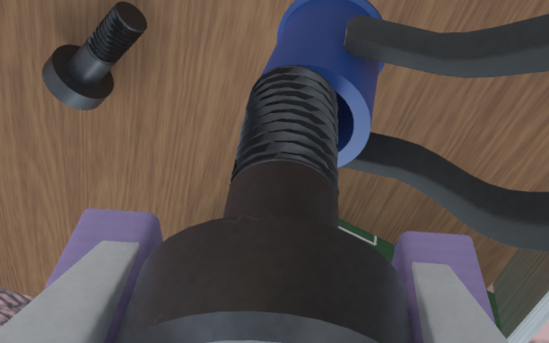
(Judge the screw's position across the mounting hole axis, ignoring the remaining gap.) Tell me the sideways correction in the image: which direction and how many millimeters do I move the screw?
Right, 3.7 mm
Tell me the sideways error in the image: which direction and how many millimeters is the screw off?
Left, 3.7 mm
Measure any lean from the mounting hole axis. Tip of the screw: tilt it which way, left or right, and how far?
8° to the right
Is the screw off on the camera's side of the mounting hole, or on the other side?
the camera's side
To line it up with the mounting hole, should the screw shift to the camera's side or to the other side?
the other side
